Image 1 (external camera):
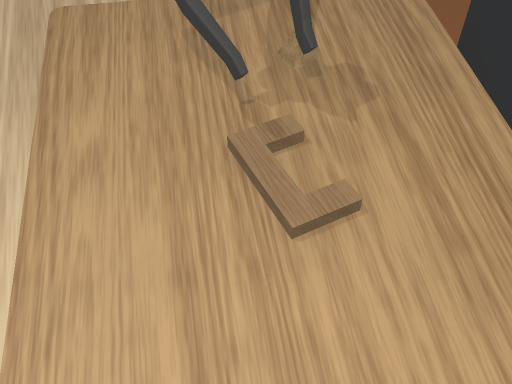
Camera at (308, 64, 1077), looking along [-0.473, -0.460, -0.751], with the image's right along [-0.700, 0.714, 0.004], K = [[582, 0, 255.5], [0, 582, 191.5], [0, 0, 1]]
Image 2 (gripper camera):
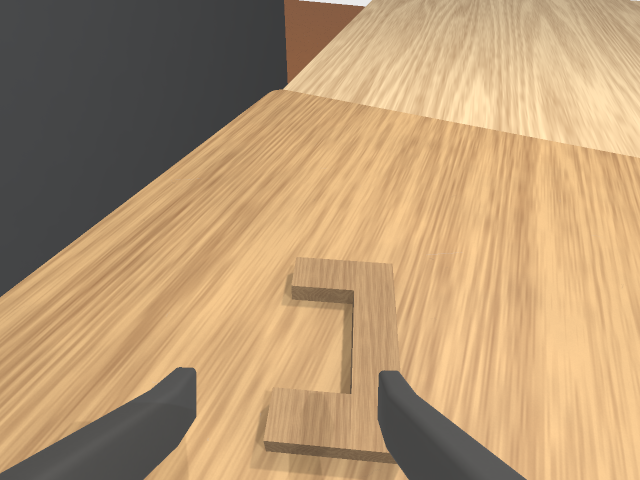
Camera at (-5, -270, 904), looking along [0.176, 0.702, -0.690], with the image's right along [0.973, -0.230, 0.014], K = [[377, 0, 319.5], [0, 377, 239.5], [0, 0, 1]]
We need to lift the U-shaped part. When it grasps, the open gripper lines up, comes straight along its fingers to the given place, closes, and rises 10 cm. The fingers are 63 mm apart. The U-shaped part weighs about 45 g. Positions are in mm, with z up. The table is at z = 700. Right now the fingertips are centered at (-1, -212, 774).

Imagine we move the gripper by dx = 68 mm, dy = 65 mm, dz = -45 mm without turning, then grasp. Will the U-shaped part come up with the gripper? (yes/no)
no
